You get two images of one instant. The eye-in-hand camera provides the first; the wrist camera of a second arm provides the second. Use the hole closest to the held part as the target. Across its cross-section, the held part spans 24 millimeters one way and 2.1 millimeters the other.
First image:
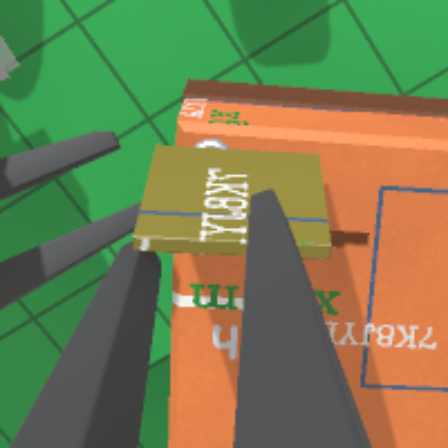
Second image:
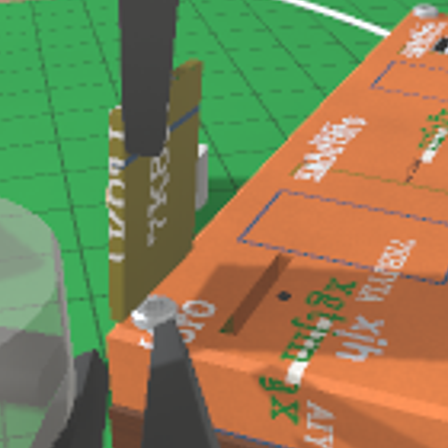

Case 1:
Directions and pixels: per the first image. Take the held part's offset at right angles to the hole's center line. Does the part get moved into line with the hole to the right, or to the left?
right
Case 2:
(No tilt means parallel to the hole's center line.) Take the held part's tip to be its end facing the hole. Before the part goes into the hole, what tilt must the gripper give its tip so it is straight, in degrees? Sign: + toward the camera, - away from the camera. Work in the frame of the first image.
-3°
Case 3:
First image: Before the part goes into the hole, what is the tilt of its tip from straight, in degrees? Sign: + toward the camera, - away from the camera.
+3°
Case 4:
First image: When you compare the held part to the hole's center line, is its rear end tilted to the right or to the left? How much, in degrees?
Right, 2°
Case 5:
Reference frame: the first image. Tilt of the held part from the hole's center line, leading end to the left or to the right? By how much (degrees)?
Left, 2°
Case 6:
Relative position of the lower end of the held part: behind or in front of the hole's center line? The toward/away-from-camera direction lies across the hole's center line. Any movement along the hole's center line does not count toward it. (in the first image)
In front
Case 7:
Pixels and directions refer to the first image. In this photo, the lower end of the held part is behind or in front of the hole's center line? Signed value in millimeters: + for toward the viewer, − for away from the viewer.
13.4
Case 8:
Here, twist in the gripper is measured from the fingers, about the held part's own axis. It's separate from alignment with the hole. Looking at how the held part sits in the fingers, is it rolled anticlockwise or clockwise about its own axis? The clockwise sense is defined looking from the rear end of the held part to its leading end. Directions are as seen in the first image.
Clockwise
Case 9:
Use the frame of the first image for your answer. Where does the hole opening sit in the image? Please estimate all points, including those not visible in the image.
(290, 236)
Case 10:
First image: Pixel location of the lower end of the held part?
(238, 155)
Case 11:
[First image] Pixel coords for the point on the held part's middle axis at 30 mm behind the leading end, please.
(233, 241)
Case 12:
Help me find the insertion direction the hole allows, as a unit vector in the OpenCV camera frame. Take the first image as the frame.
[-0.09, -0.37, 0.92]
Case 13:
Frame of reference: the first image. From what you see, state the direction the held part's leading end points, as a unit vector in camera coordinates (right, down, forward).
[-0.12, -0.42, 0.90]
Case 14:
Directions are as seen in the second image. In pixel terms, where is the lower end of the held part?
(153, 283)
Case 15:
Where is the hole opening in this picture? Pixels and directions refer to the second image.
(258, 291)
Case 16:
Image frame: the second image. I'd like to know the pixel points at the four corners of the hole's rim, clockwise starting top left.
(278, 252), (294, 256), (236, 335), (218, 331)
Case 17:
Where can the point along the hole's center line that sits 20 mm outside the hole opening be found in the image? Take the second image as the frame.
(260, 175)
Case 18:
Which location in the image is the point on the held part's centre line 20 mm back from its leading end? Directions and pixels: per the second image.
(156, 162)
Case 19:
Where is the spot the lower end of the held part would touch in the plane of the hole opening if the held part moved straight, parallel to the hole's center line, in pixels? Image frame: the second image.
(154, 301)
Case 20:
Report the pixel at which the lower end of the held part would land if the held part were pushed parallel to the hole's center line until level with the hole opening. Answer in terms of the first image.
(239, 149)
